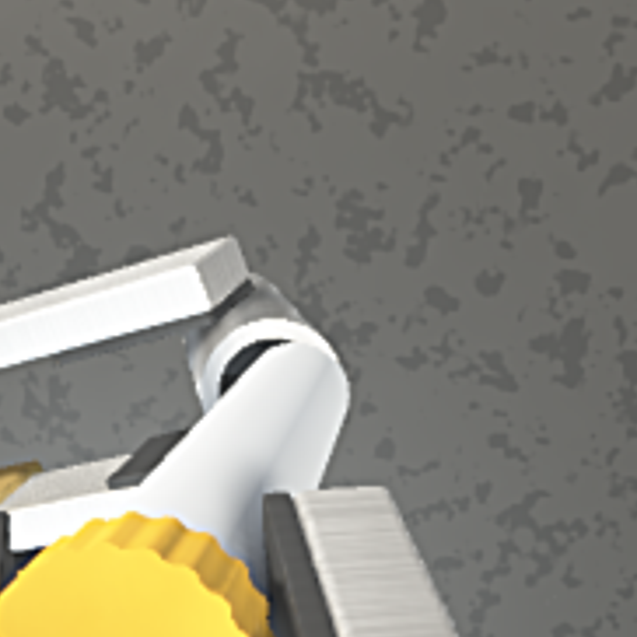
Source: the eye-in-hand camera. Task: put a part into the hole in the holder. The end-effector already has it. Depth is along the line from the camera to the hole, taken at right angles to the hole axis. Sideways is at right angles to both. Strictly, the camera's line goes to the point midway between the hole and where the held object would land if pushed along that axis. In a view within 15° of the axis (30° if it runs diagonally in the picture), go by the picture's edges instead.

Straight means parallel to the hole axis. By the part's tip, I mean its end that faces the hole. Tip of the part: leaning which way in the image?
Right
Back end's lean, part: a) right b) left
b
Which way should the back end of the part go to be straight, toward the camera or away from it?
Away from the camera, by 10°.
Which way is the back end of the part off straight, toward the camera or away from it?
Toward the camera, by 10°.
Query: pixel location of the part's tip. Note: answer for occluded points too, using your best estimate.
[298, 392]
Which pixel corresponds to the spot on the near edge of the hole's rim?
[244, 345]
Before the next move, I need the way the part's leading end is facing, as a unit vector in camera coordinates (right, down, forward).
[0.23, -0.12, 0.97]
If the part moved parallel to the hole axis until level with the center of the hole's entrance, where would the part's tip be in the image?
[295, 387]
